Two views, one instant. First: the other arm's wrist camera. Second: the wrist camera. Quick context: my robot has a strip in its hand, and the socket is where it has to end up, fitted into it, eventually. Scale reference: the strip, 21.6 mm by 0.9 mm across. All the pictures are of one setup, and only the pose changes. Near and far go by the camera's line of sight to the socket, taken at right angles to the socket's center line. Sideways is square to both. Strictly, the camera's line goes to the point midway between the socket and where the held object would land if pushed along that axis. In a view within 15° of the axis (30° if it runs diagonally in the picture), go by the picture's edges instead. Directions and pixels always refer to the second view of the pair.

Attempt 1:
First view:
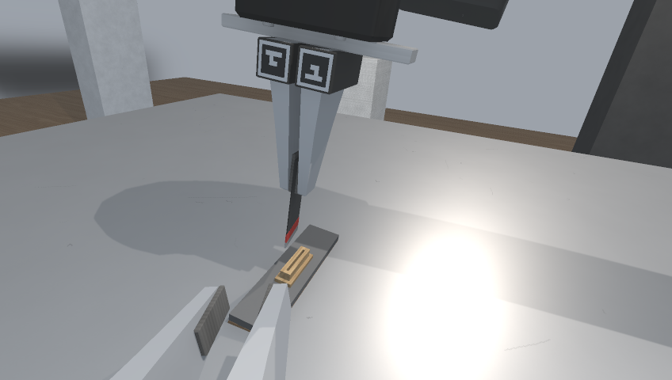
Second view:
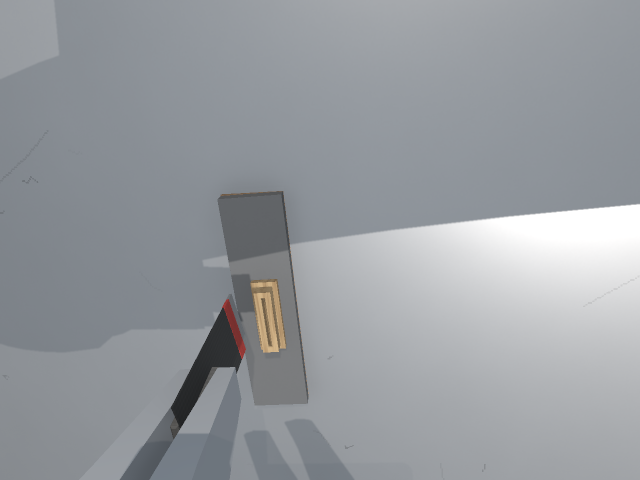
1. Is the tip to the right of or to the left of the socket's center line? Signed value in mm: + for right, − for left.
-11
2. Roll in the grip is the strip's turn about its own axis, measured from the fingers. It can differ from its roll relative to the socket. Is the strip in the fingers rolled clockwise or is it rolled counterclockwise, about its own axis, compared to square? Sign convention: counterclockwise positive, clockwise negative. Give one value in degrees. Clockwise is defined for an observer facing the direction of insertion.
+7.9
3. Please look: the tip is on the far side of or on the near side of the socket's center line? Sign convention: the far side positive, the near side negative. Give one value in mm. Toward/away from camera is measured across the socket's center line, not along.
-3
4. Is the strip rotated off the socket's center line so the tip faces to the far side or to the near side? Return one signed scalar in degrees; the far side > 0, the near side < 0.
0.0
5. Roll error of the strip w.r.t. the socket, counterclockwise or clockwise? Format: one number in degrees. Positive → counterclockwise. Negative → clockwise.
+7.9
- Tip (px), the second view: [238, 319]
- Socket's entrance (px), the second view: [266, 323]
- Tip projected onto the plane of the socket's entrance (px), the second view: [243, 308]

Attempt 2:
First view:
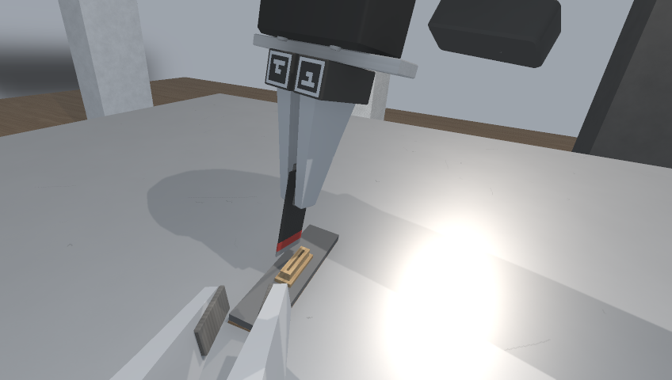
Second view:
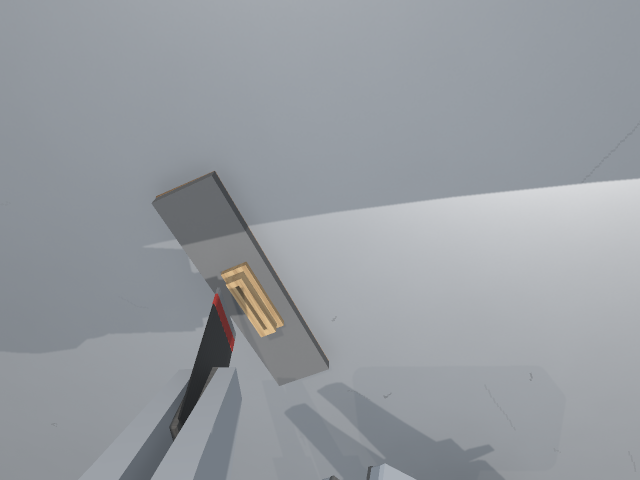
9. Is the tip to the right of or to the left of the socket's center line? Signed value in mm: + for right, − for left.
-9
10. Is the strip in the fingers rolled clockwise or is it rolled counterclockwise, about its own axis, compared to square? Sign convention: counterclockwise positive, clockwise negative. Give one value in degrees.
+5.2
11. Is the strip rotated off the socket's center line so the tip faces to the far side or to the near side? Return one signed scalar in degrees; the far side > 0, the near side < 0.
+2.3
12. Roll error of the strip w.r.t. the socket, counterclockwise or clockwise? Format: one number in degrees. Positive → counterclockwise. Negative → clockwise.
-13.8
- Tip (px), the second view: [226, 311]
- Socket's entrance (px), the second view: [251, 309]
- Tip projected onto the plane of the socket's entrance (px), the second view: [227, 308]

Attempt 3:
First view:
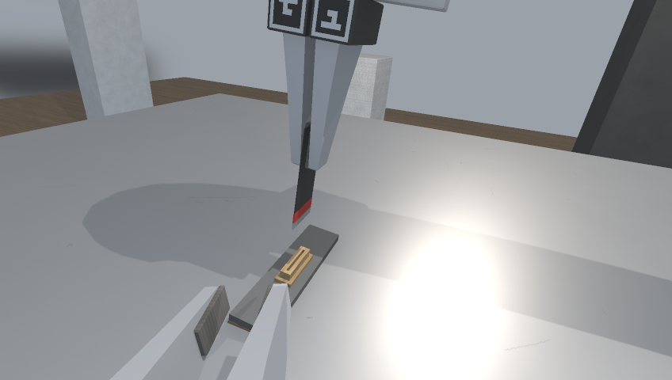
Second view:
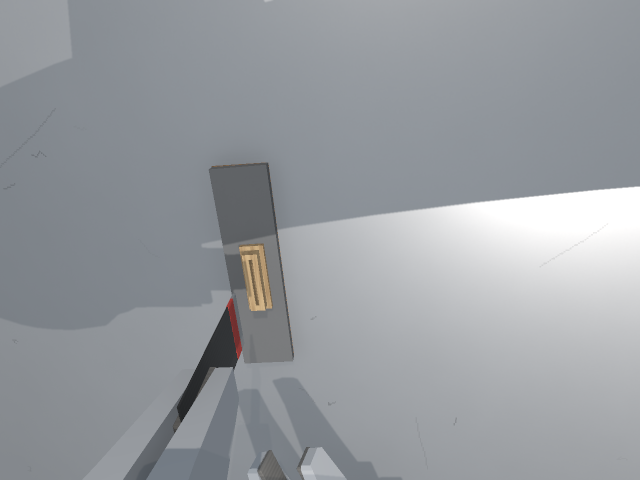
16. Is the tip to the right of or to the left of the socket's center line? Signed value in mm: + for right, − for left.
0
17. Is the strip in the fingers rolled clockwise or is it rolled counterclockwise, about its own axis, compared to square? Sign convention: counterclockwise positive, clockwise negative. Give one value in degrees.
0.0
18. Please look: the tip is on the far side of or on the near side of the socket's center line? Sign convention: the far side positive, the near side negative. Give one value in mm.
0
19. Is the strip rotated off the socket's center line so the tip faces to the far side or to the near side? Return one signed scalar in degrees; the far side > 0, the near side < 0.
0.0
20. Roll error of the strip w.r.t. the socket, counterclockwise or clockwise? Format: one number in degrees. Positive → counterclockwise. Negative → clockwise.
0.0
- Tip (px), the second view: [238, 318]
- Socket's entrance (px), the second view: [253, 283]
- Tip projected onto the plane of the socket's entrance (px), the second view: [253, 283]
